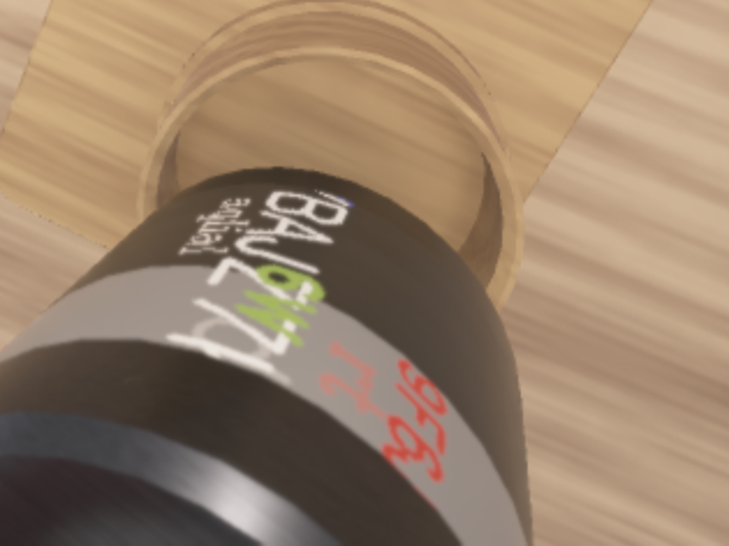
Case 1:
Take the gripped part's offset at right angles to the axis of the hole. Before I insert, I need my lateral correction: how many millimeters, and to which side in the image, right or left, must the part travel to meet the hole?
2.8 mm, right
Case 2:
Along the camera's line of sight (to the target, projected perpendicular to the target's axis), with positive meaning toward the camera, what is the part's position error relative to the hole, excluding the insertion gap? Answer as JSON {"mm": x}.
{"mm": -5.2}
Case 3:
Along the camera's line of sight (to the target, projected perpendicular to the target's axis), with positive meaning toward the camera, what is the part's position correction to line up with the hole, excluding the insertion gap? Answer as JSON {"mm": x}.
{"mm": 5.2}
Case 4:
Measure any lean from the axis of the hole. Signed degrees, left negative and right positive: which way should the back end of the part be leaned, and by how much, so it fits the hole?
+10°
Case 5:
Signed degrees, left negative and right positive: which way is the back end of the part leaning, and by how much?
-10°
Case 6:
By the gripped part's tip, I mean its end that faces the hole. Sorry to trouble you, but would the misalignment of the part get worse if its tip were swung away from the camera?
Yes
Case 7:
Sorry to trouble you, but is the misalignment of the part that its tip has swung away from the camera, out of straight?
Yes
